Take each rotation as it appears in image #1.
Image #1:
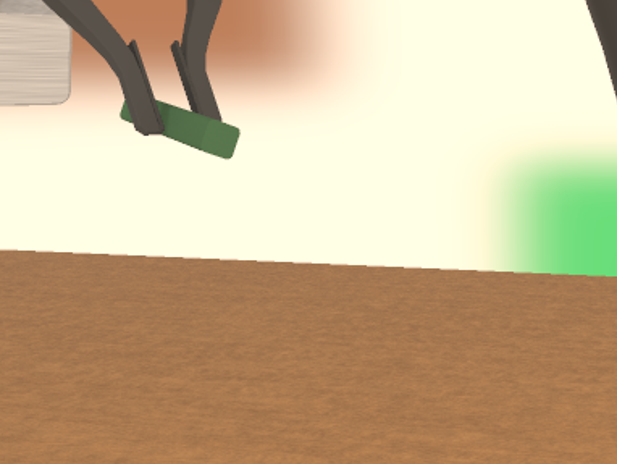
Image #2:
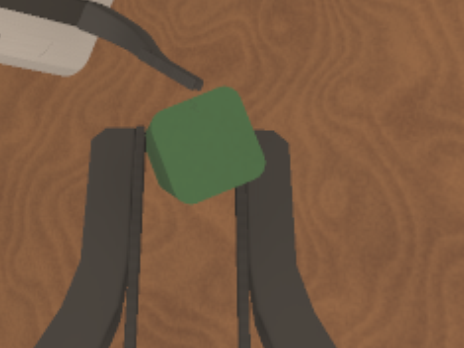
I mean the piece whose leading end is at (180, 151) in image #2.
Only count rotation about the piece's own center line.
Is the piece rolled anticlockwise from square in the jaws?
No
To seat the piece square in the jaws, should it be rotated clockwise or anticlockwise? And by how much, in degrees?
23 degrees anticlockwise
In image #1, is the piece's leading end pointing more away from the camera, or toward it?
Toward
